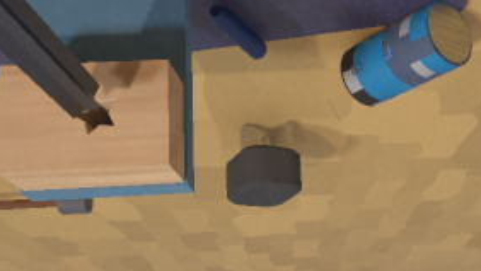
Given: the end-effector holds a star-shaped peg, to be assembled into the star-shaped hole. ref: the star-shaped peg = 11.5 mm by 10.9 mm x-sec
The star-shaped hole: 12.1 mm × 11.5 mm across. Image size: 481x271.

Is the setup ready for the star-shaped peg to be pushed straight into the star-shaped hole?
Yes. It's lined up and straight, so slide it straight in.
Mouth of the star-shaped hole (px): (95, 113)
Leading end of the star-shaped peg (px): (81, 98)
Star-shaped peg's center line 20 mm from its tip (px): (50, 66)
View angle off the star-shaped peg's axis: 29°
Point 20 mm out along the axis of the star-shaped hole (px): (68, 84)
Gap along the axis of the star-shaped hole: 11.0 mm
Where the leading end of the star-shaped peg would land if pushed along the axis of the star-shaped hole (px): (95, 113)
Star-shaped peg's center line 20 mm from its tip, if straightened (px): (50, 66)
